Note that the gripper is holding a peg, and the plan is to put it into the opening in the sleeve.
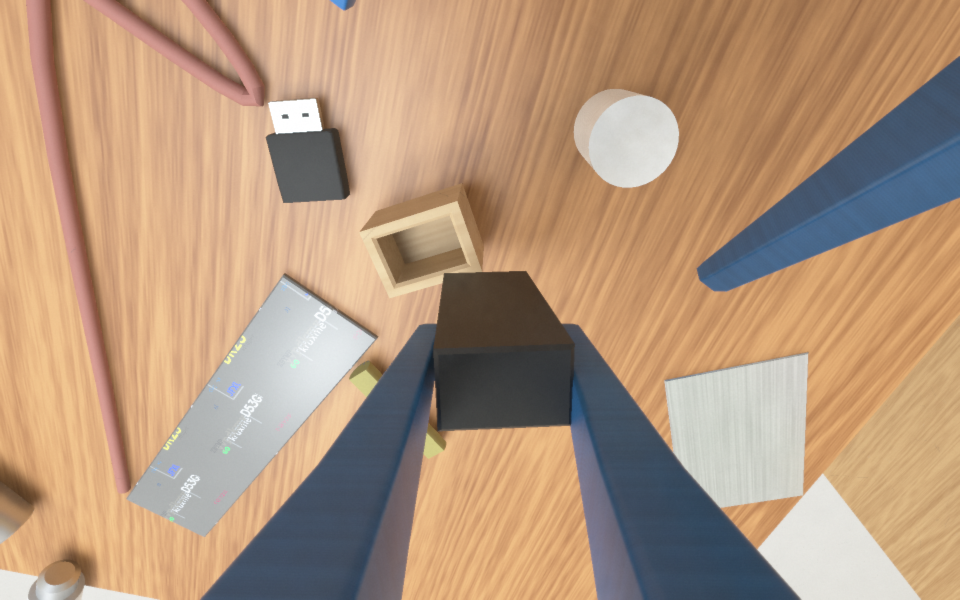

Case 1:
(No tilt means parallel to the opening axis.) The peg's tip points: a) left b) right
a
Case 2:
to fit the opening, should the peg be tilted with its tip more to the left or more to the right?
right
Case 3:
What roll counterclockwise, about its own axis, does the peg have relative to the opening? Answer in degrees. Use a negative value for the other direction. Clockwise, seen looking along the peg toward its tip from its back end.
-17.1
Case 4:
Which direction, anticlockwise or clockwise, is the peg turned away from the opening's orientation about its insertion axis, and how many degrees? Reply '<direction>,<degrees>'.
clockwise,17.1
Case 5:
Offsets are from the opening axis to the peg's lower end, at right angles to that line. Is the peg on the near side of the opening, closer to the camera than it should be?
No
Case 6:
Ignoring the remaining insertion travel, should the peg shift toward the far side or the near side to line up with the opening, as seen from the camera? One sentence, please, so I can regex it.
It should shift toward the near side.
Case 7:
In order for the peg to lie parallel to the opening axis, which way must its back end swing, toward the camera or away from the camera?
Away
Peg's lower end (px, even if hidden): (485, 297)
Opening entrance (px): (421, 252)
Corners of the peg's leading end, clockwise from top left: (446, 275), (523, 272), (522, 318), (448, 320)
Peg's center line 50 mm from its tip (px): (501, 371)
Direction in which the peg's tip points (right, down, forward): [-0.04, -0.26, 0.96]
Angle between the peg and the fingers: 12.6 degrees
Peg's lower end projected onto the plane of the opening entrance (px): (486, 274)
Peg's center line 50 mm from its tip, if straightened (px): (479, 420)
